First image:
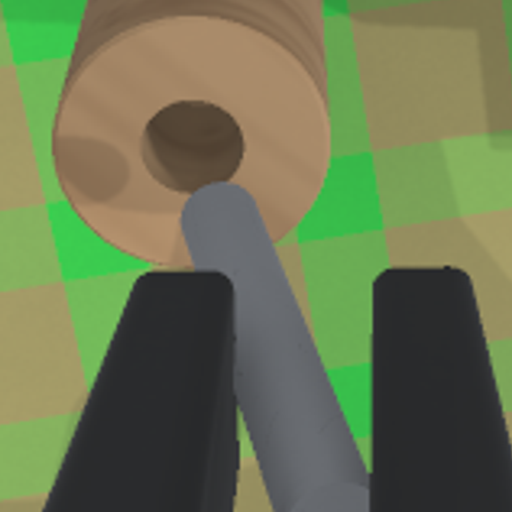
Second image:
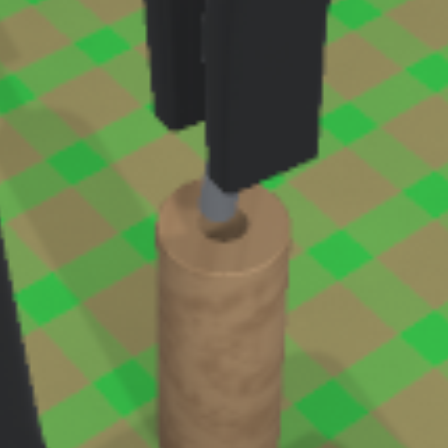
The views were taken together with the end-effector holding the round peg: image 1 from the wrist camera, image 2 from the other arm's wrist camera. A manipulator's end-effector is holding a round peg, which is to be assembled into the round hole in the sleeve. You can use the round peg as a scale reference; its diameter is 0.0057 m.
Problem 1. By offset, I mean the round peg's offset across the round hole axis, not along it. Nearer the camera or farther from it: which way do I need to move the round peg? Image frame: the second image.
Farther from it.

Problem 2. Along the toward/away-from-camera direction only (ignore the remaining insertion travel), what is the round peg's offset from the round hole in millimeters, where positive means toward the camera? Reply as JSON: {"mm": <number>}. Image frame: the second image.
{"mm": 3}

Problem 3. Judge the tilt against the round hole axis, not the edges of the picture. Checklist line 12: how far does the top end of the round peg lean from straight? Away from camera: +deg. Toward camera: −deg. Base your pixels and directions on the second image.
-9°

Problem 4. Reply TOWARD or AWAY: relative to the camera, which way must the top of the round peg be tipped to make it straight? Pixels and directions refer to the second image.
AWAY

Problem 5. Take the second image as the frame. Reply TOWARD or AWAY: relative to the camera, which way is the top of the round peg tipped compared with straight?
TOWARD

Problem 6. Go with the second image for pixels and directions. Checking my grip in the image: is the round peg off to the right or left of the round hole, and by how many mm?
Left, 1 mm
